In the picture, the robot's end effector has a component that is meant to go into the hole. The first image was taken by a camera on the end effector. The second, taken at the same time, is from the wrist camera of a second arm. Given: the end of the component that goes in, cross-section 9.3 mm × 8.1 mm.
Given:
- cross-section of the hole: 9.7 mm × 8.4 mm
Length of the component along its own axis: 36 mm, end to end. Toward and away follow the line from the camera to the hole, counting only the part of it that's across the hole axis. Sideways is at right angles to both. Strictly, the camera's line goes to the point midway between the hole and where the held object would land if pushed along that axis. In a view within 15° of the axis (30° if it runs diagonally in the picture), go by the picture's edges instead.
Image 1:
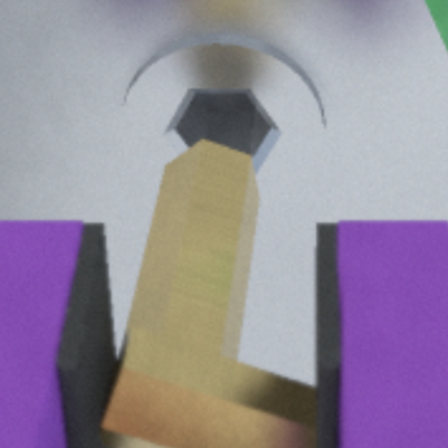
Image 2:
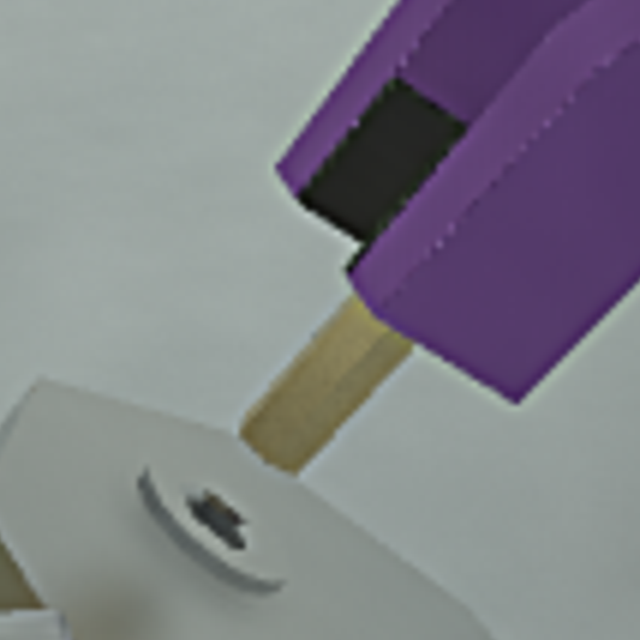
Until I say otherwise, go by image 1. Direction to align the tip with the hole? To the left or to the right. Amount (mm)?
Right, 0.3 mm
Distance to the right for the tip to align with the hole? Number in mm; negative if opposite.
0.3
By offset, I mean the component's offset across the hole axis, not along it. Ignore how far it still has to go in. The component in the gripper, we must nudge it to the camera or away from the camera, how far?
Away from the camera, 1.4 mm.
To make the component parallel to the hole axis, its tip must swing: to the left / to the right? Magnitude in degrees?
Left, 2°
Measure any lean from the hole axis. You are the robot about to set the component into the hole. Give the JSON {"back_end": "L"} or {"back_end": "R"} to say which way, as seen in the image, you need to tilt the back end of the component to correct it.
{"back_end": "R"}
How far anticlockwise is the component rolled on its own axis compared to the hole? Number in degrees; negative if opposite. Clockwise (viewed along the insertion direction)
-23
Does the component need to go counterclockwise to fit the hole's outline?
Yes
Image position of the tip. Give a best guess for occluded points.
(213, 178)
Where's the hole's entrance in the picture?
(222, 133)
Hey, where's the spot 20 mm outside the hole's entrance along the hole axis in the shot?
(207, 254)
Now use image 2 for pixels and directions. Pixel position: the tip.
(266, 449)
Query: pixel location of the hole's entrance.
(220, 518)
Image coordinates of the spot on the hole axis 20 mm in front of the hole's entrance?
(333, 388)
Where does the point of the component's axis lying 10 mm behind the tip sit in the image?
(325, 384)
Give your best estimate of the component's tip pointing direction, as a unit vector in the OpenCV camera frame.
[-0.55, 0.71, 0.45]
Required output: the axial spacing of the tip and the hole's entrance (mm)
10.1 mm
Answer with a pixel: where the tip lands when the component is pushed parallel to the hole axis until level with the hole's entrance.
(210, 513)
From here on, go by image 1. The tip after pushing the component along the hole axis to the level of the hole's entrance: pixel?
(220, 121)
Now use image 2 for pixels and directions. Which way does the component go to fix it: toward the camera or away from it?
Away from the camera, 0.9 mm.
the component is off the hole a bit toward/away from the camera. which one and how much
toward, 0.9 mm
